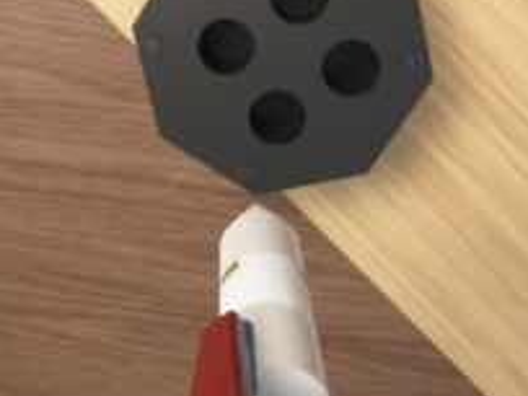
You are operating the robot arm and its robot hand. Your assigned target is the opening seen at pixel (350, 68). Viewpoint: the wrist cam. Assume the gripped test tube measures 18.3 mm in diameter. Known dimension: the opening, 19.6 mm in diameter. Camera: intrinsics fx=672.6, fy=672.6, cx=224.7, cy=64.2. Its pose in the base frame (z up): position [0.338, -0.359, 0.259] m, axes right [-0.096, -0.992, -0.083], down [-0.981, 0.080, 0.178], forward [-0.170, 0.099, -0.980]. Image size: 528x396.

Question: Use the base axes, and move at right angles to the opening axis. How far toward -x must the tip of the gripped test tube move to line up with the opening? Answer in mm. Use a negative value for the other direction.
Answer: -23.7
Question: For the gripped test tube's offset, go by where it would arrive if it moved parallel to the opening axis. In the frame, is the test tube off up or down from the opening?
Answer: down
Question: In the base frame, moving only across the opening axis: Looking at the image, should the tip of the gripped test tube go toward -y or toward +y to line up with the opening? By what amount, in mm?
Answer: -y, 31.3 mm
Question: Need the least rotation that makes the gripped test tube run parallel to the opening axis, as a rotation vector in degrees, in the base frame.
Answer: [-4, 7, 0]
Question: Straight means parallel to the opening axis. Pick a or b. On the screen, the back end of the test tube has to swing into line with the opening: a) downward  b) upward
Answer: b
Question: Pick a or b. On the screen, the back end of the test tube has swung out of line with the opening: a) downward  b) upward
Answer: a
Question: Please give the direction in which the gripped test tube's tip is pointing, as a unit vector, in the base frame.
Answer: [0.12, 0.07, -0.99]
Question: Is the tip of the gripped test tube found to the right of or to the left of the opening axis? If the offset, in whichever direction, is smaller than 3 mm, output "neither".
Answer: left
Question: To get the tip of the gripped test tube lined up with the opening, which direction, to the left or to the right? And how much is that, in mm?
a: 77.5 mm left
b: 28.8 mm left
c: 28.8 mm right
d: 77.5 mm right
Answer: c
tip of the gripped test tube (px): (256, 212)
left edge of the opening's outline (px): (321, 67)
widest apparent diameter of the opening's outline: 59 px
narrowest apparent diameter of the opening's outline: 57 px
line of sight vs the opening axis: 12°
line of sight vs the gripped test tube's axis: 29°
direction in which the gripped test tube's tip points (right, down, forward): [0.00, -0.29, 0.96]
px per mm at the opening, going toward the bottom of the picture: 3.0
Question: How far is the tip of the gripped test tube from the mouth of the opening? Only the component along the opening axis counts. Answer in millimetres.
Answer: Unclear from nearly end-on: roughly 43 to 67 mm. A look from the side would help.
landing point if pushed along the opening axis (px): (263, 143)
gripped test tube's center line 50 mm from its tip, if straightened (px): (246, 320)
